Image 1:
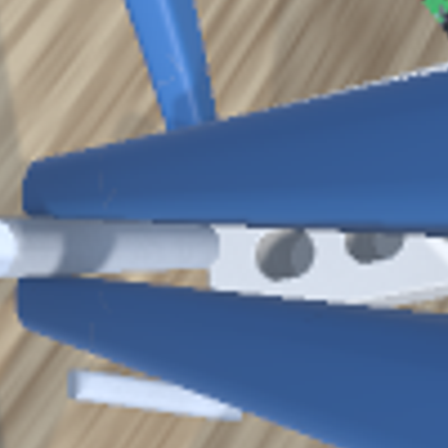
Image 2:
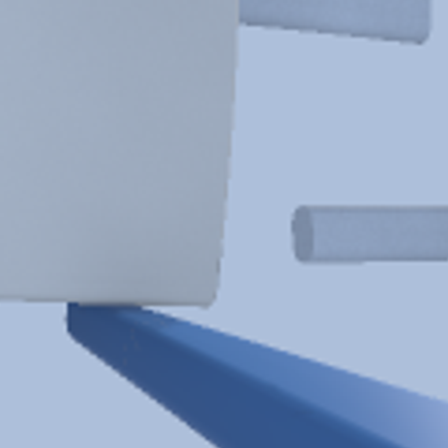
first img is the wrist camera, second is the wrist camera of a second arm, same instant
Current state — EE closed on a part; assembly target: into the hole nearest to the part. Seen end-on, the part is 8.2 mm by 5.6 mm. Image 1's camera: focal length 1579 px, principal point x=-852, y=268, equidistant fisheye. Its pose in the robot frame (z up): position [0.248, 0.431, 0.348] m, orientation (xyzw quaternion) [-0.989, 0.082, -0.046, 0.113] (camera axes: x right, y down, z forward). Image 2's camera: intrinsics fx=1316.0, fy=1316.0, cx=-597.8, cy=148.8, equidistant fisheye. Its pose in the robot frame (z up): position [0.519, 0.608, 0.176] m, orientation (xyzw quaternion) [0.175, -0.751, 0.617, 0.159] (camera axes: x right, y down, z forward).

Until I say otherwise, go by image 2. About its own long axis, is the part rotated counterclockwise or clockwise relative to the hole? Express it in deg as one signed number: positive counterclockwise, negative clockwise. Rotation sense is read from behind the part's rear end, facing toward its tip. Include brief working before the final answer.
Across its tip, its midline runs from x=300, y=206 to x=304, y=262
Matched to the hole, that would run from x=304, y=206 to x=300, y=262
So it's rolled about 16° clockwise
So: -16
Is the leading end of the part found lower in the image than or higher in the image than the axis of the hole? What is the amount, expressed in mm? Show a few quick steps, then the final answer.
Tip at x=302, y=234, hole at x=160, y=192
Gap along the axis ≈ 24.3 mm
Pushed straight in, it lands at x=161, y=227
Its miss has a component of 35.0 px down in the image
Scale that way ≈ 7.3 px/mm
Offset = 35.0 / 7.3 = 4.8 mm
So: 4.8 mm lower
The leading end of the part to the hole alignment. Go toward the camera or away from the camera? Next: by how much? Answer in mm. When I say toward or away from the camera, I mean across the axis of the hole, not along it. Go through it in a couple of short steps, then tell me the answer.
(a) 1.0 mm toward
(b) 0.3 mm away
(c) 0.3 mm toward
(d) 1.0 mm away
Image 2: tip at x=302, y=234, hole at x=160, y=192
Image 1: tip at x=192, y=245, hole at x=283, y=253
Let g be the gap along the axis, d the offset away from image 2's camera, and s the offset downward in image 2
s ≈ 4.8 mm
In image 2 it looks 22.2 mm out along the axis: 0.89 g - 0.45 d + 0.01 s = 22.2
In image 1 it looks -0.3 mm across the axis (down is positive): 0.99 d + 0.14 s = -0.3
Solving: g = 24.4 mm, d = -1.0 mm
So: d
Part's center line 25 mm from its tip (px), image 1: x=121, y=245
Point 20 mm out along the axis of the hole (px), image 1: x=236, y=250
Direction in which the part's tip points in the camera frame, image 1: [0.85, -0.02, 0.53]
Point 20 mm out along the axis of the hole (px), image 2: x=277, y=199
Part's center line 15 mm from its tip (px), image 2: x=379, y=233
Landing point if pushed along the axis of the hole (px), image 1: x=253, y=249
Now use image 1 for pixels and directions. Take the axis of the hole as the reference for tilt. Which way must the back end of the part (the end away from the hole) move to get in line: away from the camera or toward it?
Away from the camera
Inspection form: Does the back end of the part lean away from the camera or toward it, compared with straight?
The back end leans 2° toward the camera.
